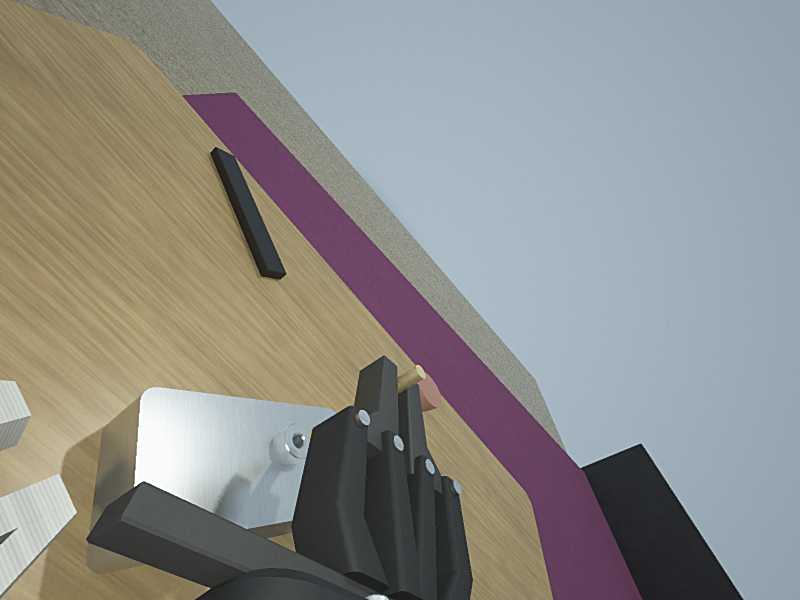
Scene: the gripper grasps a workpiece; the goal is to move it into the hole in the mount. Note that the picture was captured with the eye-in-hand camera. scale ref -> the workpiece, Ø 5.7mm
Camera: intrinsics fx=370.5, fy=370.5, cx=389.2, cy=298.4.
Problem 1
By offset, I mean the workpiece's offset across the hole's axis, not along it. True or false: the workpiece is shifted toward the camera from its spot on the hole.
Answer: True
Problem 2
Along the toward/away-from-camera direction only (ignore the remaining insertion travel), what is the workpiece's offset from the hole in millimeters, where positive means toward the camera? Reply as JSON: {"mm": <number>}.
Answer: {"mm": 2.3}
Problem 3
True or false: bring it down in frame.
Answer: False
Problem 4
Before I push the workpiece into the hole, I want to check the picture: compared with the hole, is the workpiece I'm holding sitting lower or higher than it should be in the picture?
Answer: lower
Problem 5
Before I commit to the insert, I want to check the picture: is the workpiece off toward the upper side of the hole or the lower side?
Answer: It's off toward the lower side in the picture.
